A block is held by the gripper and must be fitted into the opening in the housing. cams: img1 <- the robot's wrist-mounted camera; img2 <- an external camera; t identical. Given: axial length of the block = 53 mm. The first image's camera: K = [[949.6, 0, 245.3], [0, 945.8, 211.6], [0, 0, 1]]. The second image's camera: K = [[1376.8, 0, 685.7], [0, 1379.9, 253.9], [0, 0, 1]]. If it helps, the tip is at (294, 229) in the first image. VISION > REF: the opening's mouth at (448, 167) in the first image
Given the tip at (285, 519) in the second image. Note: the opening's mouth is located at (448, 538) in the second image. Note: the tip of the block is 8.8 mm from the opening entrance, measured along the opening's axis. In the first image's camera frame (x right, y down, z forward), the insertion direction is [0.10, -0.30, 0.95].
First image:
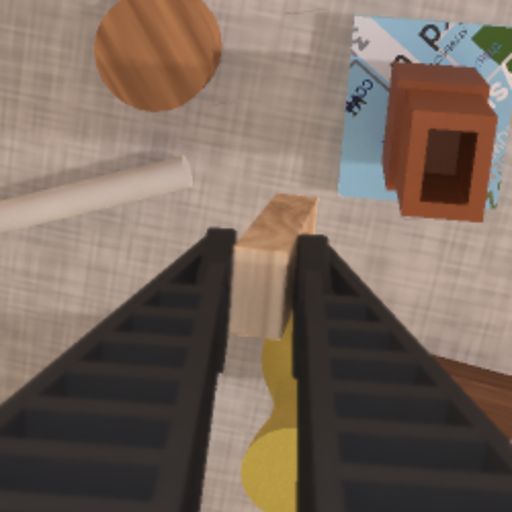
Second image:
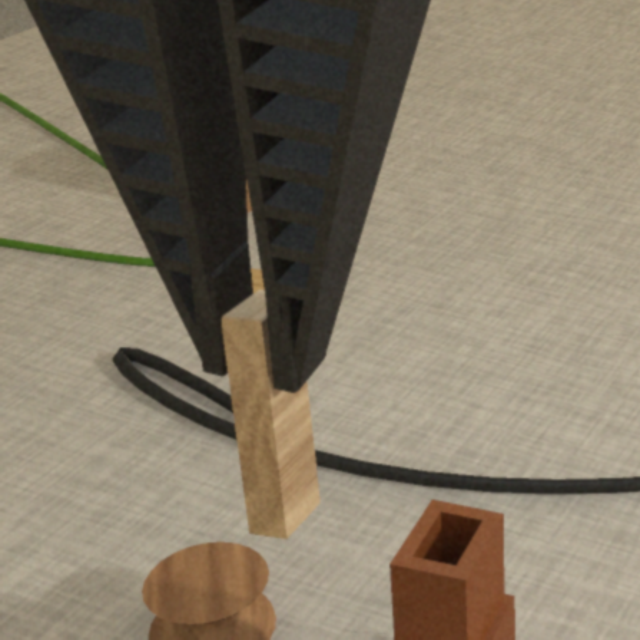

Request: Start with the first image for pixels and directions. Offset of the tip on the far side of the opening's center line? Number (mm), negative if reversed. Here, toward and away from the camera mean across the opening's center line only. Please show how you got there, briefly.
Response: The first image: tip at (294, 229), opening at (448, 167)
The second image: tip at (285, 519), opening at (448, 538)
Let g be the gap along the axis, d the offset away from the first image's camera, and s the offset to the right in the first image
s ≈ -35.0 mm
In the first image it looks 0.1 mm out along the axis: 0.28 g + 0.92 d + 0.28 s = 0.1
In the second image it looks 6.6 mm out along the axis: 0.77 g - 0.62 d - 0.14 s = 6.6
Solving: g = 8.7 mm, d = 8.1 mm
Final answer: +8.1
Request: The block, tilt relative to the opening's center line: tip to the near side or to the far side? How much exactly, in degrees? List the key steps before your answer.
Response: Tip at (294, 229)
50 mm back along its center line: (259, 290)
If it were straight, that would be at (280, 322)
The difference has a component of 32.9 px to the near side
At about 5.41 px/mm, that's 32.9 / 5.41 = 6.1 mm
Its tail end leans asin(6.1 / 50) = 7° that way, so its tip points to the far side
Final answer: Far side, 7°
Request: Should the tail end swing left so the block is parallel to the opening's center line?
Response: No
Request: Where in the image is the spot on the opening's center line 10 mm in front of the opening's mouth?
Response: (453, 179)
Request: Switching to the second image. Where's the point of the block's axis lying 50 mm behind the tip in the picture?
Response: (261, 315)
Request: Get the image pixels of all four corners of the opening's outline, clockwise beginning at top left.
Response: (440, 511), (483, 520), (456, 565), (411, 556)
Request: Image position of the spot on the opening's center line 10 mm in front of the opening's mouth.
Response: (447, 503)
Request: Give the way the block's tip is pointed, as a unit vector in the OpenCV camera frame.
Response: [0.00, 0.93, 0.36]
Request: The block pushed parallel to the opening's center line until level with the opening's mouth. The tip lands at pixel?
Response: (288, 550)
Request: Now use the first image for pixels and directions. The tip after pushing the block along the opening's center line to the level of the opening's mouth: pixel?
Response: (296, 216)
